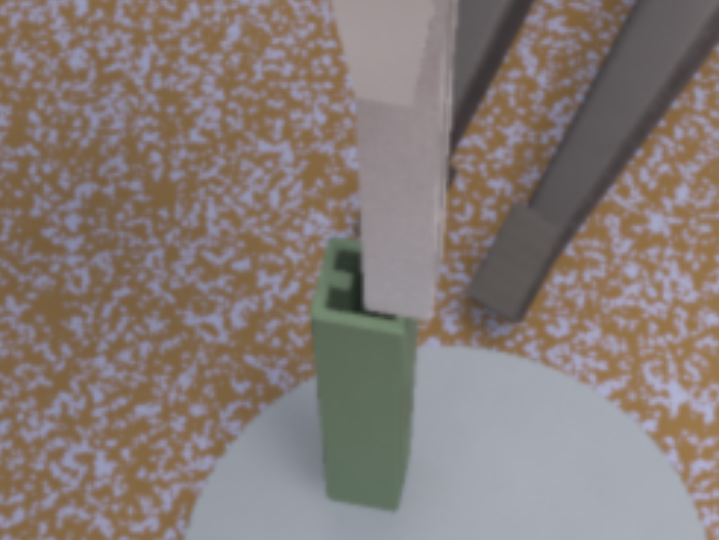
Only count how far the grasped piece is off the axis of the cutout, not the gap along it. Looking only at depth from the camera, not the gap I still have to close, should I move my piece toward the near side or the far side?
Toward the far side.
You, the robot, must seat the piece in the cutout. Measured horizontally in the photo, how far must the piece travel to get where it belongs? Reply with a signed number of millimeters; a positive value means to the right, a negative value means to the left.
-4.5 mm
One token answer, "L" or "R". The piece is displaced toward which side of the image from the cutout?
R
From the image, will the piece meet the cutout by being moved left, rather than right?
Yes
